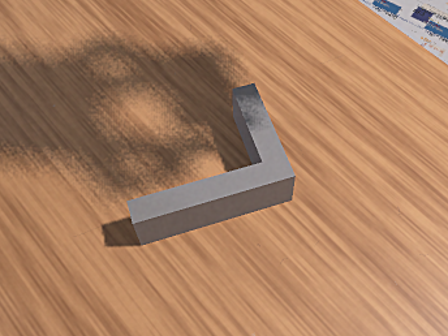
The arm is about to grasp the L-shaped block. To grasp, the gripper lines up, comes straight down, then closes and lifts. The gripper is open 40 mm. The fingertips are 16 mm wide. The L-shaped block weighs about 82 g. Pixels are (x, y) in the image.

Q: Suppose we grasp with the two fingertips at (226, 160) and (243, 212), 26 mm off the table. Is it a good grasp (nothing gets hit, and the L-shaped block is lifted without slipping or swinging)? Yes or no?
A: Yes
